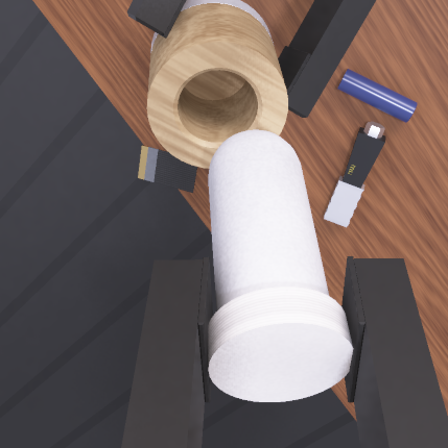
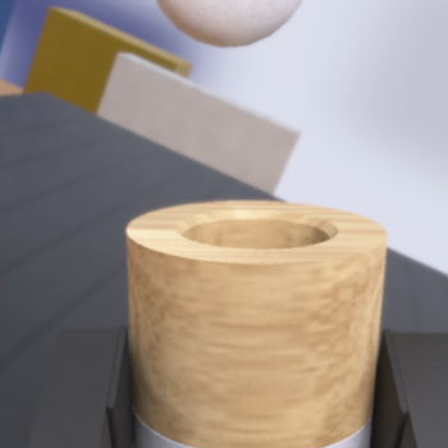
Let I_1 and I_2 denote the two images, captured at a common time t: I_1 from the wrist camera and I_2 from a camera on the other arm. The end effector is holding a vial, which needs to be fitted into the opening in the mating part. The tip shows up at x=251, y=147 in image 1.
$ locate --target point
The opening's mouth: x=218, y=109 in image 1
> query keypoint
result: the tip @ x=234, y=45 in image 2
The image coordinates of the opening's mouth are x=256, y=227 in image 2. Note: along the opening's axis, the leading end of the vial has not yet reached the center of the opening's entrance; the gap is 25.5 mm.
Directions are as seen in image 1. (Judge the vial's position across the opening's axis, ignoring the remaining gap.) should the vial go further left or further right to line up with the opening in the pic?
further left

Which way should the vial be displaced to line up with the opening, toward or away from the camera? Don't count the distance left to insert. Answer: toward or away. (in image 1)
away

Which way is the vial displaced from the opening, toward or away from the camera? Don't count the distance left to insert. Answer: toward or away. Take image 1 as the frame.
toward

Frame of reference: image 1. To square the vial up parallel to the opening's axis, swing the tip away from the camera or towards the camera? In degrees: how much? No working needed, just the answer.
Away, 7.5°

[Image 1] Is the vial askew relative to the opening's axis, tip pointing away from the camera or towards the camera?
Towards
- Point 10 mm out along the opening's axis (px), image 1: x=220, y=128
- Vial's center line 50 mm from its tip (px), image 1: x=275, y=320
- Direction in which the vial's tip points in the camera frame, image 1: [-0.07, -0.73, 0.68]
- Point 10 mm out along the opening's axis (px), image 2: x=257, y=159
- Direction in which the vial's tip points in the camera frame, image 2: [0.07, 0.97, 0.25]
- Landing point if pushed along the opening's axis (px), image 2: x=231, y=238
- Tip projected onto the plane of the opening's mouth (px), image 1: x=242, y=97
